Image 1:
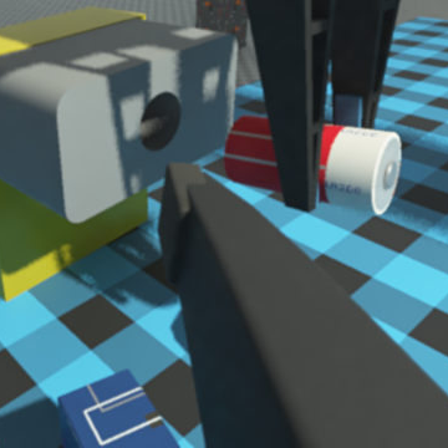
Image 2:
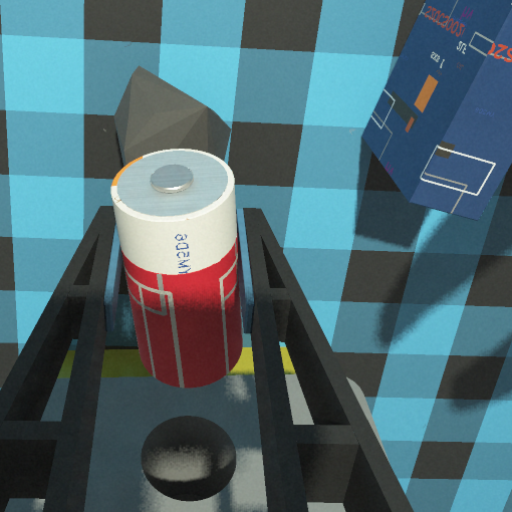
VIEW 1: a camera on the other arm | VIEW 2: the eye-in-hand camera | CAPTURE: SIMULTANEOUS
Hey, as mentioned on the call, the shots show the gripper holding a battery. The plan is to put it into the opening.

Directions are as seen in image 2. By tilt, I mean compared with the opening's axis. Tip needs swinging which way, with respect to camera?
Toward the camera.
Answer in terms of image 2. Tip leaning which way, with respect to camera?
Away from the camera.
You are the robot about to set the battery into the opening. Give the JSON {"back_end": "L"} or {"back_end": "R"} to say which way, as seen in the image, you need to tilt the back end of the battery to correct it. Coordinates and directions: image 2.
{"back_end": "R"}
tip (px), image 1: (241, 149)
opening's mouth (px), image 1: (160, 121)
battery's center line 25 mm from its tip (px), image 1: (307, 160)
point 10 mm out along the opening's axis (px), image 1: (179, 128)
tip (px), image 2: (190, 343)
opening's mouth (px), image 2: (188, 455)
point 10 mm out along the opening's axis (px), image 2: (189, 429)
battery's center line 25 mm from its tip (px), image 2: (182, 269)
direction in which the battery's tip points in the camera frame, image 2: [0.09, 0.86, 0.50]
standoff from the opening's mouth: 40 mm
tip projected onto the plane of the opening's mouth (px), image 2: (188, 455)
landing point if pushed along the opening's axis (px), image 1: (160, 122)
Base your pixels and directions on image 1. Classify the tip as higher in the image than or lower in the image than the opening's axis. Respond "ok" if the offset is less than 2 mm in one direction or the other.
ok
